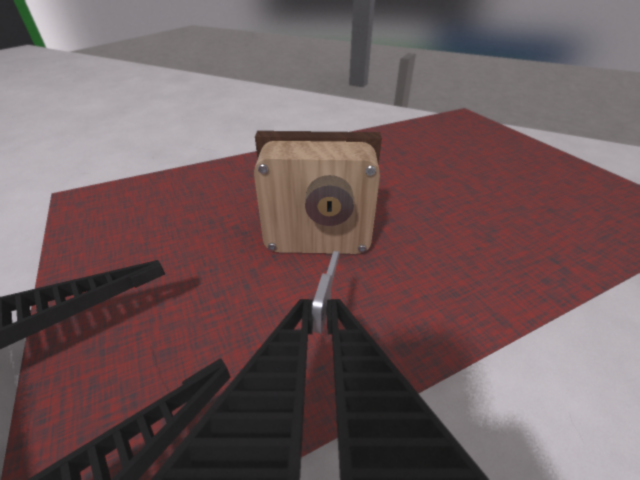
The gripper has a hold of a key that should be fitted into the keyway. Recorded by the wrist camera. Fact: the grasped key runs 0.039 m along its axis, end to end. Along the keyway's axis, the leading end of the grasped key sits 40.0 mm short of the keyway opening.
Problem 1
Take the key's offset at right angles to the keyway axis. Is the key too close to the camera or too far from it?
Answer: Too close

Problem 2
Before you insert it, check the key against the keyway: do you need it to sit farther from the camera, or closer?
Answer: Farther

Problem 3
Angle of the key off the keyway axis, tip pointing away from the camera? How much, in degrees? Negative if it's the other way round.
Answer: 0

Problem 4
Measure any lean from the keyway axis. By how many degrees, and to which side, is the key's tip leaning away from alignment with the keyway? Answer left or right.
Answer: 12 degrees, right

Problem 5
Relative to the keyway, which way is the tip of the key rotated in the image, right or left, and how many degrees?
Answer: Right, 12 degrees

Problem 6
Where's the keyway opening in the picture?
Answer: [329, 206]

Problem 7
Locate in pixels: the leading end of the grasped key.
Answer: [337, 253]

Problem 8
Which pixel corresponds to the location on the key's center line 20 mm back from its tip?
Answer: [327, 285]

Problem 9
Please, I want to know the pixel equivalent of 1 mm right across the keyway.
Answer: 1.8

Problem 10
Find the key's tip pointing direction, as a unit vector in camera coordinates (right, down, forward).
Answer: [0.23, -0.63, 0.74]

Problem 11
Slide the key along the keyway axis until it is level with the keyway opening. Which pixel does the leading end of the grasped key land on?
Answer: [336, 202]
